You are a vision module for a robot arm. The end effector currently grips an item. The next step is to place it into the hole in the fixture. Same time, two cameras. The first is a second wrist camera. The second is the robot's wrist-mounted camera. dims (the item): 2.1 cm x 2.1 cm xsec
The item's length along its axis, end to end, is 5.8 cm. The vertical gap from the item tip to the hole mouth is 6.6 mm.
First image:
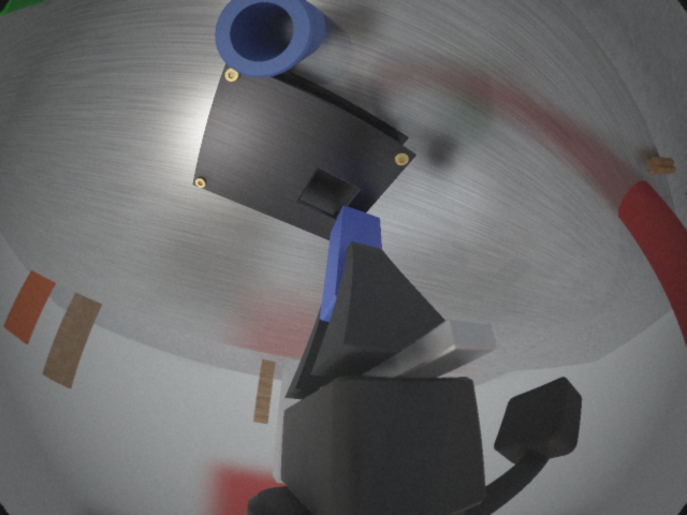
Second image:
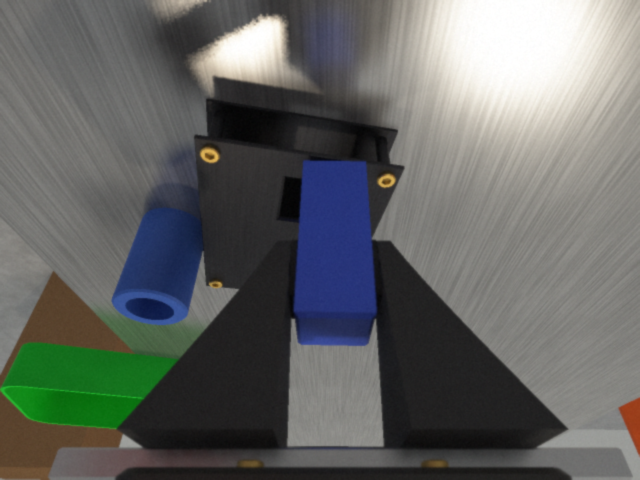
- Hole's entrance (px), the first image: [327, 195]
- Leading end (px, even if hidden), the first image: [354, 223]
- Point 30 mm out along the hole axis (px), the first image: [323, 233]
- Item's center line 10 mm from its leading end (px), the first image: [354, 236]
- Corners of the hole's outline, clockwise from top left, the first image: [318, 169], [358, 189], [336, 218], [298, 201]
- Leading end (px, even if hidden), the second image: [333, 180]
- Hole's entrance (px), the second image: [310, 203]
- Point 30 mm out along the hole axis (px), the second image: [309, 264]
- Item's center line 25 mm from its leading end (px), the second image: [333, 236]
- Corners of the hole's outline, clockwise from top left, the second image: [285, 178], [346, 186], [333, 225], [278, 218]
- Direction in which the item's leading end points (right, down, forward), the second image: [0.02, -0.81, 0.59]
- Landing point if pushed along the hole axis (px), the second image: [333, 168]
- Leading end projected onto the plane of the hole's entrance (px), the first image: [354, 216]

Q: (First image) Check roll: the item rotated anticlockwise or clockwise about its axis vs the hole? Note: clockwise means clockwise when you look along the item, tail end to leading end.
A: Anticlockwise

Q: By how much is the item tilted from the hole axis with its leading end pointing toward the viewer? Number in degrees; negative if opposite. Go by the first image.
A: -1

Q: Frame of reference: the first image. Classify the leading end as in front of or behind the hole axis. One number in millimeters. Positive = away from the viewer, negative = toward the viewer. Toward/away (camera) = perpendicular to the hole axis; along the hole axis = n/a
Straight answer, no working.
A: 14.0

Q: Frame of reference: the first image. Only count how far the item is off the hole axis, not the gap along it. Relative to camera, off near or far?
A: Far
